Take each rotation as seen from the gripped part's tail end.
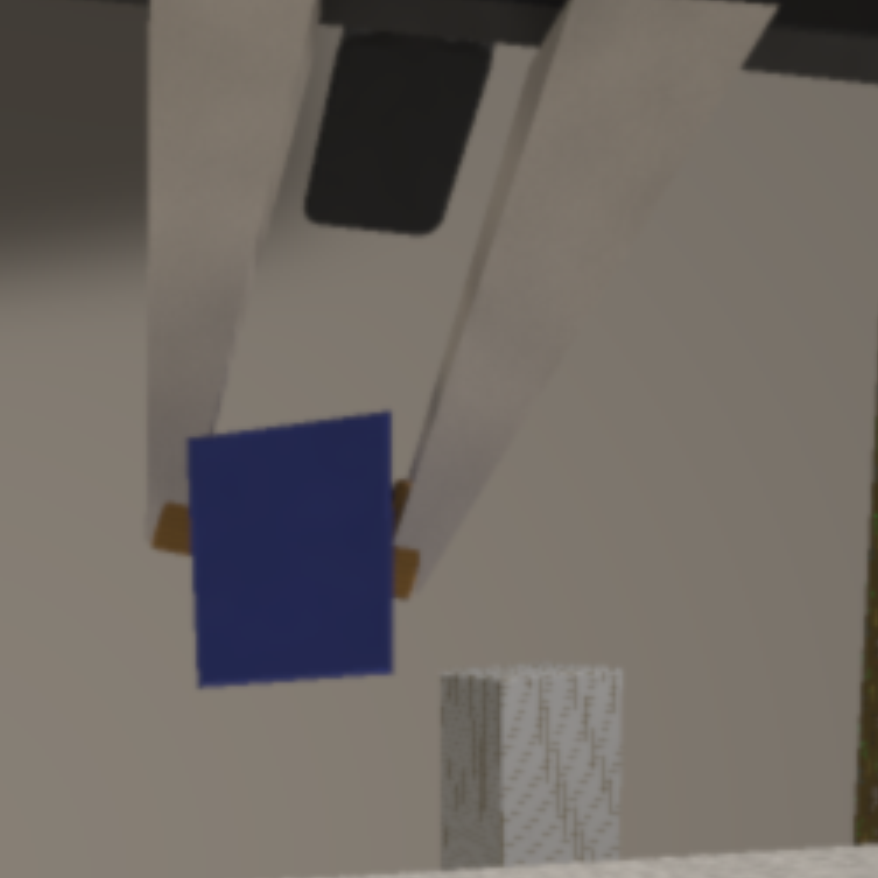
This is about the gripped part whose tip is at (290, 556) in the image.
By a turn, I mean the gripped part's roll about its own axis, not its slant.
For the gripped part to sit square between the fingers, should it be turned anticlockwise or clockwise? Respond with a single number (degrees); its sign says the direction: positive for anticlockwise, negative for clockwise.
17
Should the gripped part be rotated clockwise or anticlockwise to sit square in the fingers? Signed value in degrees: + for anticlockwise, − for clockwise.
17
